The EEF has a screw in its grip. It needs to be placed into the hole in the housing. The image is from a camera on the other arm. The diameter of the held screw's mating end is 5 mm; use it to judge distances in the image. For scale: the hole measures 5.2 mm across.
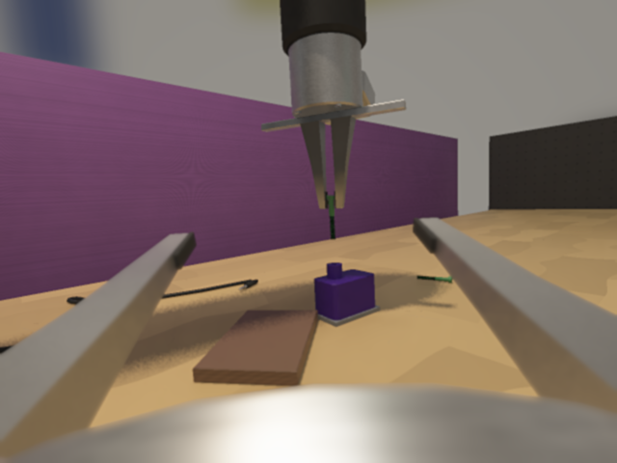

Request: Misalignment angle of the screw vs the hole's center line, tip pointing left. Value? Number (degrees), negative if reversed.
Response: -0.2

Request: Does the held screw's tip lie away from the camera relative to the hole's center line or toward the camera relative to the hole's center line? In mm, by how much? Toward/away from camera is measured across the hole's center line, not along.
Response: Unclear from this view: somewhere between 10 mm toward and 7 mm away. A closer look or another angle would help.

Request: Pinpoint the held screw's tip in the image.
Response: (333, 239)

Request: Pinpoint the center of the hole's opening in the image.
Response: (334, 264)

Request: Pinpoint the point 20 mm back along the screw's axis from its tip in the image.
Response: (331, 216)

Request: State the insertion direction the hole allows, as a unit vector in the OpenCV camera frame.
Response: [0.05, 0.99, 0.11]

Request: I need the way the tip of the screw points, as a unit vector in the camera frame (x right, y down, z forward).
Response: [0.06, 0.99, 0.11]

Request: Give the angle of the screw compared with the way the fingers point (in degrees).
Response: 0.3

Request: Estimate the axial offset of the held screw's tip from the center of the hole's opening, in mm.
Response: 22

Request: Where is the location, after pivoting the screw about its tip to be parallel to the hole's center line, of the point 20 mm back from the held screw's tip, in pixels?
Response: (332, 216)

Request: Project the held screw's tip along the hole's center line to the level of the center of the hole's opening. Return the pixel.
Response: (334, 264)

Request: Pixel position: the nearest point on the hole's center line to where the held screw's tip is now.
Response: (333, 239)

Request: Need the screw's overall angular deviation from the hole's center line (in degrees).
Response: 0.3

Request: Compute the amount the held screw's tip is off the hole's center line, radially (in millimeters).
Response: 0
